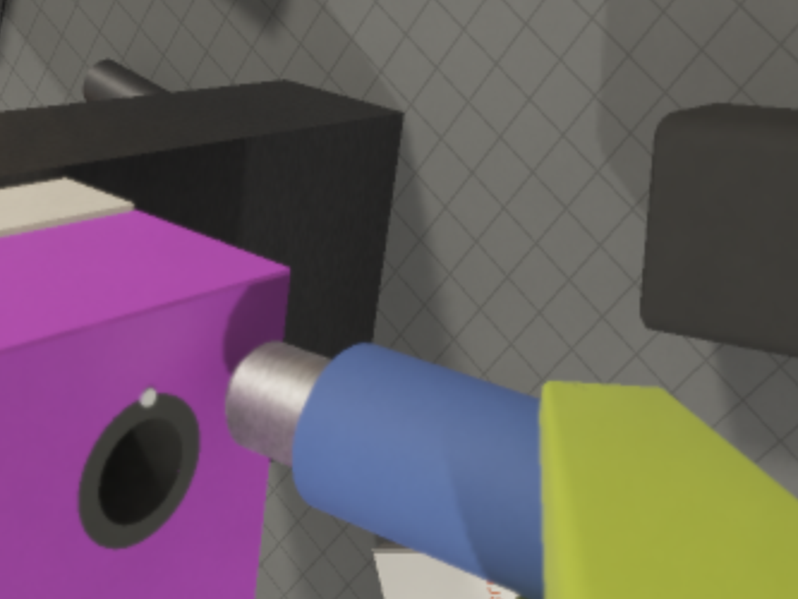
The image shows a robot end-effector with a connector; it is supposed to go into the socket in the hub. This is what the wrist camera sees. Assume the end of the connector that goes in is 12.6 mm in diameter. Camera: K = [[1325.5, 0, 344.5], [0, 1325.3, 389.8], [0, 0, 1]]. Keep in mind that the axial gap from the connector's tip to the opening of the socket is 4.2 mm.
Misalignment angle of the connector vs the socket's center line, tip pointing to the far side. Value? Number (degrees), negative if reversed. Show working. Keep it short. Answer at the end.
If it were straight, the connector would be seen about 54° from end-on
It's seen about 53° from end-on
Its tail end leans 54 - 53 = 1° to the near side, so its tip points to the far side
So: 1
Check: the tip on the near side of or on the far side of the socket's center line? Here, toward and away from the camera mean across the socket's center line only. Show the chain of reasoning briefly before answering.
Tip at (251, 390), socket at (141, 471)
Gap along the axis ≈ 4.2 mm
Pushed straight in, it lands at (224, 378)
Its miss has a component of 32.6 px to the far side
Scale that way ≈ 5.4 px/mm
Offset = 32.6 / 5.4 = 6.0 mm
So: far side
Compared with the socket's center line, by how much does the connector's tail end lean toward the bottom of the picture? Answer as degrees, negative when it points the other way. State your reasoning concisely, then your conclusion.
Tip at (251, 390)
30 mm back along its center line: (472, 473)
If it were straight, that would be at (469, 488)
The difference has a component of 13.9 px toward the top of the picture
At about 9.8 px/mm, that's 13.9 / 9.8 = 1.4 mm
Its tail end leans asin(1.4 / 30) = 3° that way, so its tip points toward the bottom of the picture
So: -3
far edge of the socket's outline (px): (173, 485)
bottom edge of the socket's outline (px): (115, 524)
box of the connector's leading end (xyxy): [225, 353, 276, 427]
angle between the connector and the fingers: 52 degrees
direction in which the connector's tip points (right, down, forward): [-0.79, -0.28, 0.55]
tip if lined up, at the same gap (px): (168, 486)
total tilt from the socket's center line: 3 degrees
